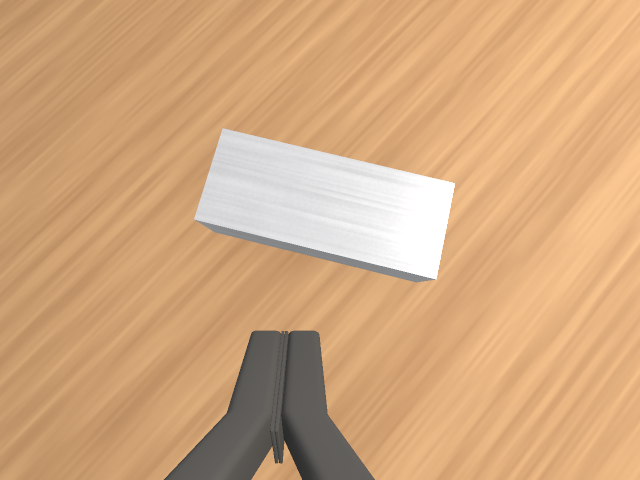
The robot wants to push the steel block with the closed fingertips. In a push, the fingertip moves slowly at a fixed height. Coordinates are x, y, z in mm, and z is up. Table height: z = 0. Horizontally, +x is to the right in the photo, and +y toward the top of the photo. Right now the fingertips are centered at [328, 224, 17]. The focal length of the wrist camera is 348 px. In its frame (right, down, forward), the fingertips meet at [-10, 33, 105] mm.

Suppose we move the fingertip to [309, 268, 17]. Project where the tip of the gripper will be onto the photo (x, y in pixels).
[230, 207]

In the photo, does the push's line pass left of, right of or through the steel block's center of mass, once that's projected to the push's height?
Left of it

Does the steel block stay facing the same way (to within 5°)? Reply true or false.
false
